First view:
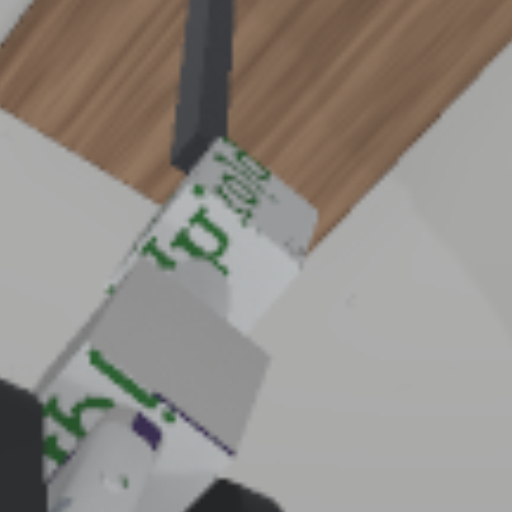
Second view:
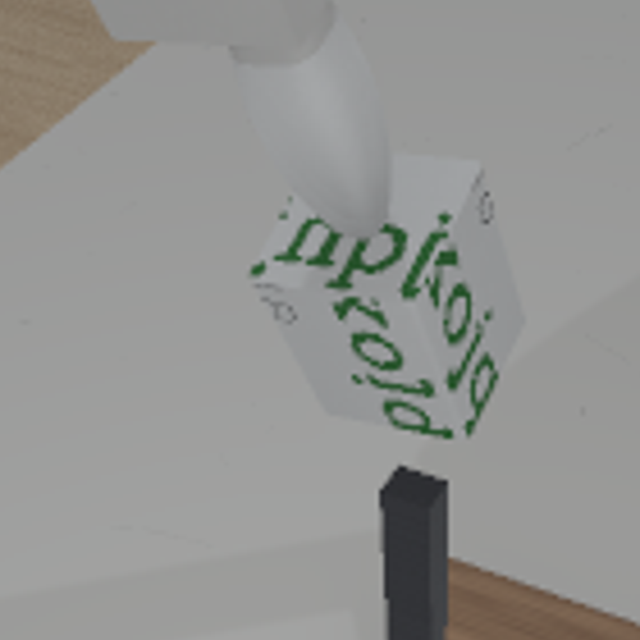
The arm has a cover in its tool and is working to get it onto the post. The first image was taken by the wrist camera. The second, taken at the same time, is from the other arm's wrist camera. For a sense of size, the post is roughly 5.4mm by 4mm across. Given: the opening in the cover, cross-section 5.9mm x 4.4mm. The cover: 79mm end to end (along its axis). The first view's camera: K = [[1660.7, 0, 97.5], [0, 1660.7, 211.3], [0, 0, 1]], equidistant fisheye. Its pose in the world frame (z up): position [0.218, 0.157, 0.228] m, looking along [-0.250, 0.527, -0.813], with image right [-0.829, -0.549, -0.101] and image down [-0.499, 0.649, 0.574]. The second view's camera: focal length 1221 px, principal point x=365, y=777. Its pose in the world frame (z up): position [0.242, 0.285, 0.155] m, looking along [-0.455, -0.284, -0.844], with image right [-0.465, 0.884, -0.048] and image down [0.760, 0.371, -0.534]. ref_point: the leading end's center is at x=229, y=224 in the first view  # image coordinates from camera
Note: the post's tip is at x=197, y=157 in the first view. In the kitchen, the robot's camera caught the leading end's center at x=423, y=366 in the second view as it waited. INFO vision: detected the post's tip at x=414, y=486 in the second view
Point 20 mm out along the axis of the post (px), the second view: x=410, y=307
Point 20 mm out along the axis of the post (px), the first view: x=187, y=263
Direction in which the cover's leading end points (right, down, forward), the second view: [0.32, 0.36, 0.88]

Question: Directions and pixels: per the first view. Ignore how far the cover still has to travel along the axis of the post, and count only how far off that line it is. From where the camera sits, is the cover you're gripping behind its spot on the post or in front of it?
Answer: Behind

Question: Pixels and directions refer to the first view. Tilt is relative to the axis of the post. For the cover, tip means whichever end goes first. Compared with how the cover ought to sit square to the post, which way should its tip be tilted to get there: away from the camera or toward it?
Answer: Toward it
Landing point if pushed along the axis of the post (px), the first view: x=233, y=170
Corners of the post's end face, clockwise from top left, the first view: x=197, y=131, x=225, y=150, x=198, y=181, x=169, y=164
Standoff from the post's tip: 10.6 mm
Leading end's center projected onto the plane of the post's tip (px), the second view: x=424, y=455
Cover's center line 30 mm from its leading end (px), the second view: x=304, y=82
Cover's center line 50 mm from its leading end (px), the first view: x=129, y=415

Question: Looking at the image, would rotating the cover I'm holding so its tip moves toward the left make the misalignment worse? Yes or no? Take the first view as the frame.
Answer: No

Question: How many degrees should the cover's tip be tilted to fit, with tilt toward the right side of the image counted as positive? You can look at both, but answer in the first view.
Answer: -8°
